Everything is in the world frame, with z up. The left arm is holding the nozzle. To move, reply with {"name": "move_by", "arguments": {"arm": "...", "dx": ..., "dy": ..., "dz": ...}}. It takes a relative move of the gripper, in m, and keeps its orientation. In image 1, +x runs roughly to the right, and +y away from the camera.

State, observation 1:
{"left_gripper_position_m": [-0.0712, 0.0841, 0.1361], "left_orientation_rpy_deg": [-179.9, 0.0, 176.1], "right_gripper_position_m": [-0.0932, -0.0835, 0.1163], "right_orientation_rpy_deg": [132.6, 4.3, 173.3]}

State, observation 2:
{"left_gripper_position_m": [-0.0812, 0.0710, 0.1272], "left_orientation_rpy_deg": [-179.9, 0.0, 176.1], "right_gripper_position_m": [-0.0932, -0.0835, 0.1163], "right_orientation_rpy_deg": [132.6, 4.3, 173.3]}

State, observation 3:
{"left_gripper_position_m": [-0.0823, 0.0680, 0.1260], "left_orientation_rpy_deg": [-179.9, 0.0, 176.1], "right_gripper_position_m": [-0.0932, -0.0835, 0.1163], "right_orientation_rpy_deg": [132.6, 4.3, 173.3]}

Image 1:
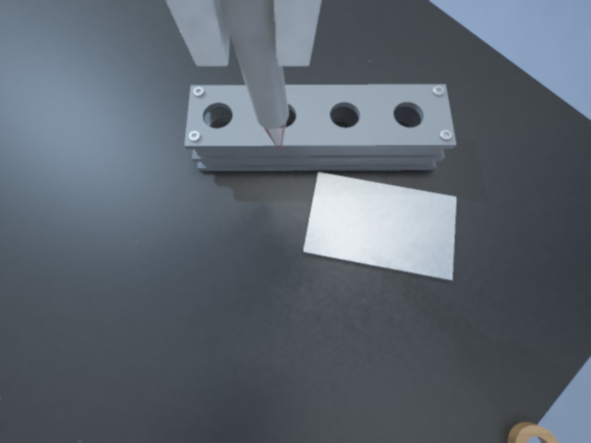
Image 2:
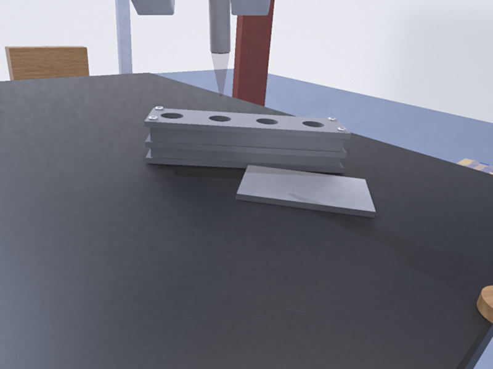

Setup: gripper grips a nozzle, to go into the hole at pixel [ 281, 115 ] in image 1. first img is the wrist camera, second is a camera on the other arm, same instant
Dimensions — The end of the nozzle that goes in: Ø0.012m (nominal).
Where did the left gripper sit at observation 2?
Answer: [-0.0812, 0.0710, 0.1272]

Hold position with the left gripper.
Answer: {"name": "move_by", "arguments": {"arm": "left", "dx": 0.0000, "dy": 0.0000, "dz": 0.0000}}
